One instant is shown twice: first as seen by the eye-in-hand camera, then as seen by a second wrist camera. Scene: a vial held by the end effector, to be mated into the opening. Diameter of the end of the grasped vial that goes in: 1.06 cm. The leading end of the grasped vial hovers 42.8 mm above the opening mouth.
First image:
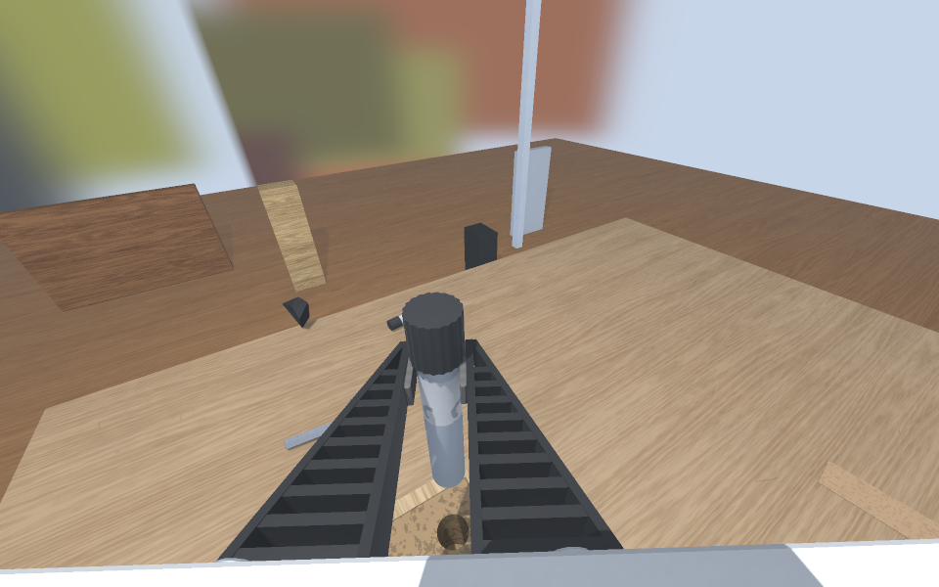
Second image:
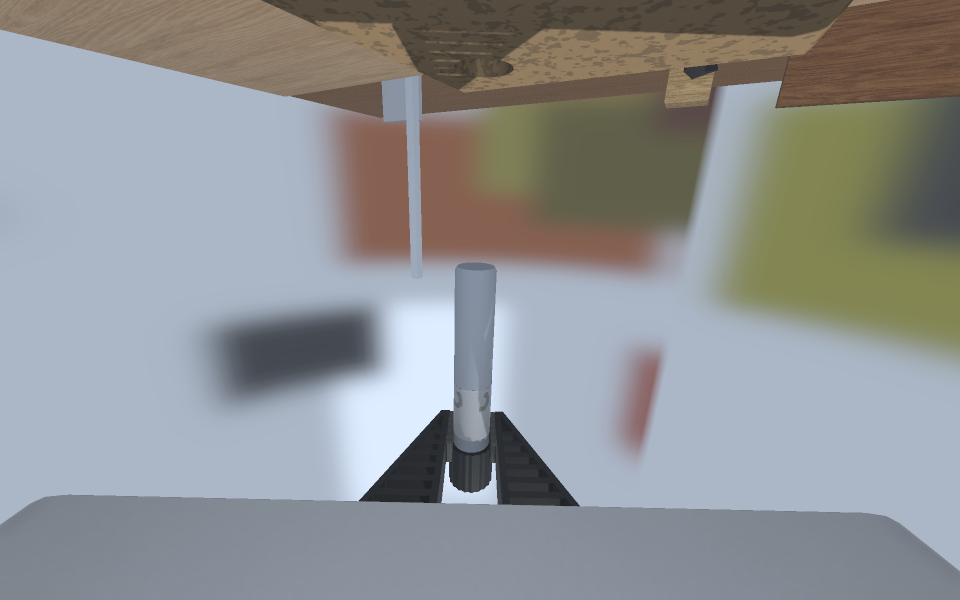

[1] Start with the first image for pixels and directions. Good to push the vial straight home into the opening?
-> Yes. It's lined up and straight, so push it straight in.
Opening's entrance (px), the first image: x=453, y=531
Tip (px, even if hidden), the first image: x=448, y=472
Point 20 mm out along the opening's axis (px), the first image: x=450, y=507
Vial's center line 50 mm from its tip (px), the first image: x=438, y=363
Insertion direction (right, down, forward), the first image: [0.02, 0.82, 0.57]
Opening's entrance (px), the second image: x=483, y=68
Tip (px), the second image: x=475, y=266
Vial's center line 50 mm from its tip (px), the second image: x=471, y=431
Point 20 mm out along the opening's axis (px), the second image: x=480, y=169
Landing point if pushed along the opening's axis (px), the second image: x=481, y=69
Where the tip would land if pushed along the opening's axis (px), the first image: x=454, y=530
